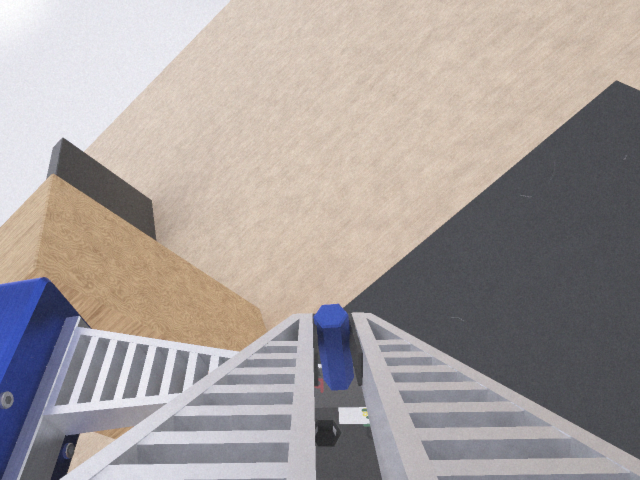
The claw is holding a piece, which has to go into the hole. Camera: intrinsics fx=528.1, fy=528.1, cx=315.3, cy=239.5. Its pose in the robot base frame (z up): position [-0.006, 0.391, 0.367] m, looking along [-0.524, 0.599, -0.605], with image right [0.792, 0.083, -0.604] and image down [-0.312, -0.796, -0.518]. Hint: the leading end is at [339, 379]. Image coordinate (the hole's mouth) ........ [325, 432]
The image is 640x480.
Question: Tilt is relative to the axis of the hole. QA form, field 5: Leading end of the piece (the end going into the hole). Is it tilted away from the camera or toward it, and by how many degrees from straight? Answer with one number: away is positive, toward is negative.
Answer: -2°

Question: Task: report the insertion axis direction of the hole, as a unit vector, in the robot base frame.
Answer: [-0.59, -0.15, -0.79]

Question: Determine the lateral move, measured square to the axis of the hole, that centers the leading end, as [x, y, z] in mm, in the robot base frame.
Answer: [-1.3, -7.4, 2.4]
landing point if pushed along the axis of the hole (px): [337, 404]

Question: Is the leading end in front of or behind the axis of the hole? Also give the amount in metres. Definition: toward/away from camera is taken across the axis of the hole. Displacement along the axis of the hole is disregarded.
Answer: behind, 0.007 m

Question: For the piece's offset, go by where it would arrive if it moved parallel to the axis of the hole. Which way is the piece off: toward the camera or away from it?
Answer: Away from the camera, 7 mm.
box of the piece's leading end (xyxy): [326, 369, 351, 389]
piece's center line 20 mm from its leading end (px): [332, 327]

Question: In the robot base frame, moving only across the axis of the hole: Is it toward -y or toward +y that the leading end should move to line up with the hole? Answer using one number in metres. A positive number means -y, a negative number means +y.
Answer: 0.007
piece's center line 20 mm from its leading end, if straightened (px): [341, 329]

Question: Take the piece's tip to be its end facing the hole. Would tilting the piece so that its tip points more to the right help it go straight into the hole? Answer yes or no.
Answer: no
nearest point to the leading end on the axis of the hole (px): [326, 407]
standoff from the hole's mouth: 0.012 m
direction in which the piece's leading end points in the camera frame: [0.10, 0.74, 0.67]
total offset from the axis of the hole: 0.008 m
